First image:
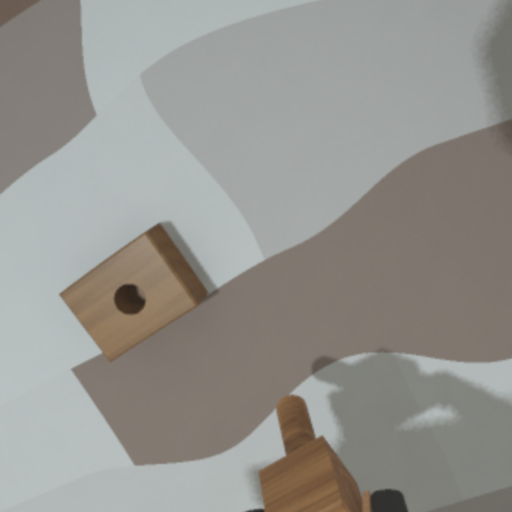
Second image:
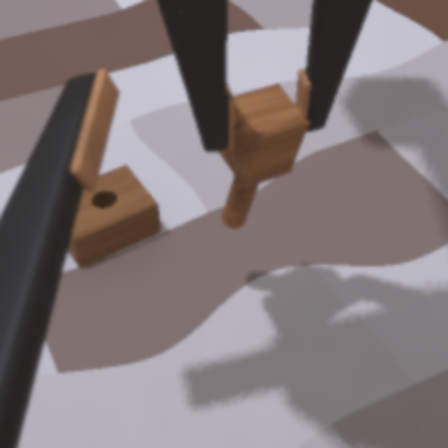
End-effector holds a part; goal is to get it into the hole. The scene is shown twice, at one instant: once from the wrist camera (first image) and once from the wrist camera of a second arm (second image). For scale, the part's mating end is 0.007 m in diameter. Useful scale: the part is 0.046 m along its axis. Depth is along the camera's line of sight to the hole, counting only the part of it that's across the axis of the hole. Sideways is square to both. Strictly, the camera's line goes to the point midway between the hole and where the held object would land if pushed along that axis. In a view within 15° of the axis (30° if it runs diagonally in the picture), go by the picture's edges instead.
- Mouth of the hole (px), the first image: (129, 299)
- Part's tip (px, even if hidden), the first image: (290, 406)
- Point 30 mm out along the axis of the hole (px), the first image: (87, 340)
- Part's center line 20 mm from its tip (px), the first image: (304, 458)
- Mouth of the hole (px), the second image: (104, 199)
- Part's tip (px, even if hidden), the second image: (233, 220)
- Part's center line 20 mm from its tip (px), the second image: (248, 175)
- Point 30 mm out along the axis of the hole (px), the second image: (93, 122)
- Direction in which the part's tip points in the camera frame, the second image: [-0.24, 0.66, 0.71]
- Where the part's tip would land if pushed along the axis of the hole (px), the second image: (233, 250)
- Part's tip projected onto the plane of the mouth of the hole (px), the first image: (294, 385)
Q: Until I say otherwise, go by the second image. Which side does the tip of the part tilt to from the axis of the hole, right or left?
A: Left
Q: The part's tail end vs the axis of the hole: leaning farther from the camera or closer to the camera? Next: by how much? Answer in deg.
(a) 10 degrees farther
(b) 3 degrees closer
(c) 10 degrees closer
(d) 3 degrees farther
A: c
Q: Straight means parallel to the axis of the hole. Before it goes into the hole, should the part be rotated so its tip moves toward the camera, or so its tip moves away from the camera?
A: It should be rotated so its tip moves toward the camera.
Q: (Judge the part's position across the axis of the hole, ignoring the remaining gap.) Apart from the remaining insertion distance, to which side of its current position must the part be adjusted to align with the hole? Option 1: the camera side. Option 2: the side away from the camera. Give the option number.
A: 2
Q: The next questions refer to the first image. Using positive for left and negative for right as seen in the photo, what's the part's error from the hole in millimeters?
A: -44.7 mm
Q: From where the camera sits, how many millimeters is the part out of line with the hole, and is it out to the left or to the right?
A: 44.7 mm, to the right
